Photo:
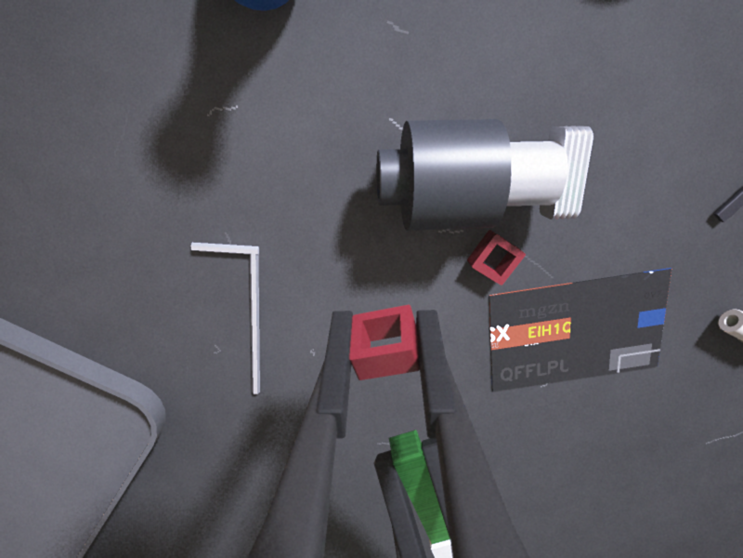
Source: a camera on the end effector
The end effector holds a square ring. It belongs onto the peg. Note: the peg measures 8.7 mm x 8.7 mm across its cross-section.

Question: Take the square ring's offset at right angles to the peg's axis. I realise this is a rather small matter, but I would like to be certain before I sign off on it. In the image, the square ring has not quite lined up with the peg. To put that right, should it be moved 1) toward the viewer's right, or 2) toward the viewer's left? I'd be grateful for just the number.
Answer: 2
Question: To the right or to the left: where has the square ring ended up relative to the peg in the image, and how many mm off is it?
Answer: To the right, 5.8 mm
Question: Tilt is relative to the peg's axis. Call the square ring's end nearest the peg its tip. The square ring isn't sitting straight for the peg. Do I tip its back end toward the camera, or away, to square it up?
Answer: Away
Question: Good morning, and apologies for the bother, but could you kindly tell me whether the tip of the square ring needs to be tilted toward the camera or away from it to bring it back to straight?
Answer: Toward
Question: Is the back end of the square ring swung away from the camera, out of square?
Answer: No
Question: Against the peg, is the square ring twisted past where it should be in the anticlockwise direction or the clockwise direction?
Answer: clockwise
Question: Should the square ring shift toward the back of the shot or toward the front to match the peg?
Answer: Toward the front
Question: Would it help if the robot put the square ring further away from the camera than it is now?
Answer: No
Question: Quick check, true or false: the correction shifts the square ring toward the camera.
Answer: True
